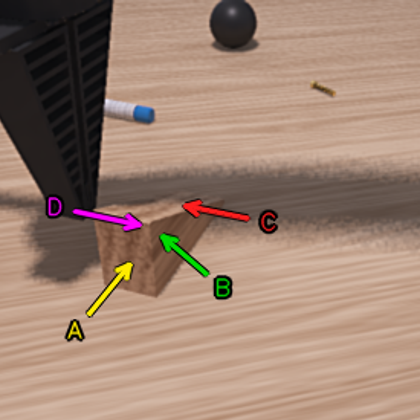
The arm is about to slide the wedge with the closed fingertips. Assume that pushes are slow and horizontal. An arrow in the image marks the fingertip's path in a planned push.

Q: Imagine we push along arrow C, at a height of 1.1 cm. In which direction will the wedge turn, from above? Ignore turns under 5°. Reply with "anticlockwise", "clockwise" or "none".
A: anticlockwise
